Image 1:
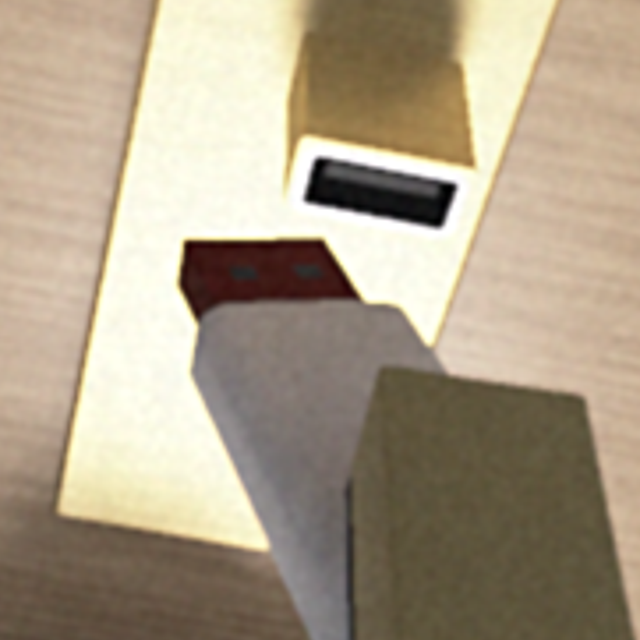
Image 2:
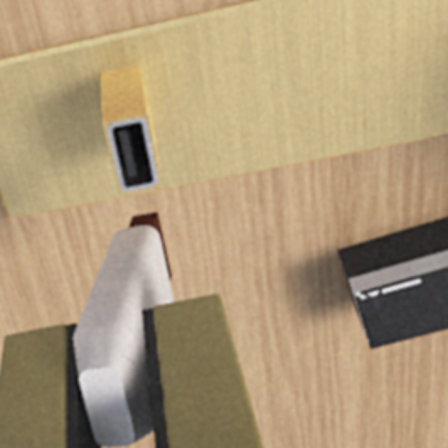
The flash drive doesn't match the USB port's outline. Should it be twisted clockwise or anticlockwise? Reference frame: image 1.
clockwise
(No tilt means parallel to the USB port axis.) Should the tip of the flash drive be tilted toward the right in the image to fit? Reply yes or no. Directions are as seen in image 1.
yes
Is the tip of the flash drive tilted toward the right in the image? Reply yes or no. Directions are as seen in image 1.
no
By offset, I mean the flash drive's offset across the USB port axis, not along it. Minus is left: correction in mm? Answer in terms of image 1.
10.6 mm
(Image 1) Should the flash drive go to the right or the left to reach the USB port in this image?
The right
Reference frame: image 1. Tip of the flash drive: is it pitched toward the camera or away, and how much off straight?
Away, 3°
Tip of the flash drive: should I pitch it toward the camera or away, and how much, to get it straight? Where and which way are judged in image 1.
Toward, 3°
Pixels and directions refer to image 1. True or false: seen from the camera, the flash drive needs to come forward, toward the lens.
False
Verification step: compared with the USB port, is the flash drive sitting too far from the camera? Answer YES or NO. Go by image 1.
NO
